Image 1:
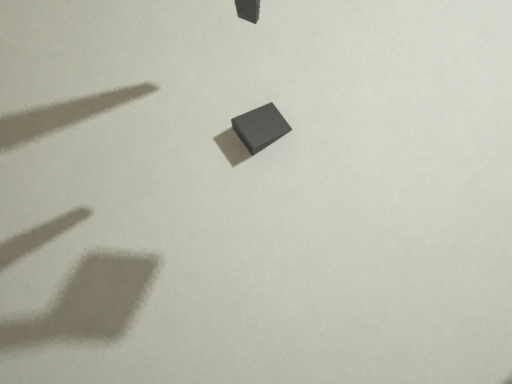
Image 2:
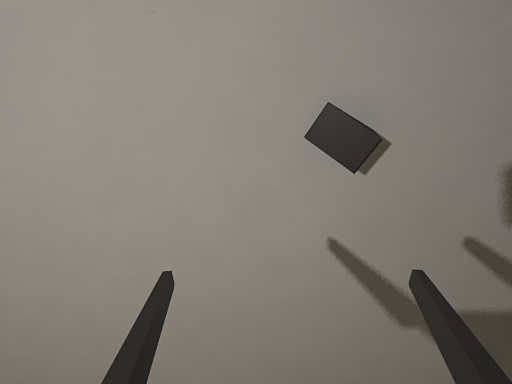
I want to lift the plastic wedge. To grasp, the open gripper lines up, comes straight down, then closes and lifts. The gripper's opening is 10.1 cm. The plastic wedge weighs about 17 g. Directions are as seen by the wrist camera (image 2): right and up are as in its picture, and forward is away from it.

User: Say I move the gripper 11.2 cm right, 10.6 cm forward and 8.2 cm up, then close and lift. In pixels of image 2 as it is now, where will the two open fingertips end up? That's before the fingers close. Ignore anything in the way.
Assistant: (356, 132) and (492, 130)

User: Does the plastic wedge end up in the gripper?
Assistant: No

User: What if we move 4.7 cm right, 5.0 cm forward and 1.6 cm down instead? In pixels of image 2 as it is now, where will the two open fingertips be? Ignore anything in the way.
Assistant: (275, 282) and (451, 281)

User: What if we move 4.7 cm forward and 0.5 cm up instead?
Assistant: (194, 246) and (370, 245)

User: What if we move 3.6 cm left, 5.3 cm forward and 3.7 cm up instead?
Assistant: (136, 191) and (306, 189)

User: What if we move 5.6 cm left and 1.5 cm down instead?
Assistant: (42, 312) and (277, 312)

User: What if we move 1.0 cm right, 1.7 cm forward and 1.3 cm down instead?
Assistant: (203, 293) and (414, 293)

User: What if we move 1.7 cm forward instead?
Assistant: (182, 268) and (393, 267)

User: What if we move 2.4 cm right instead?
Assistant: (227, 277) and (466, 276)
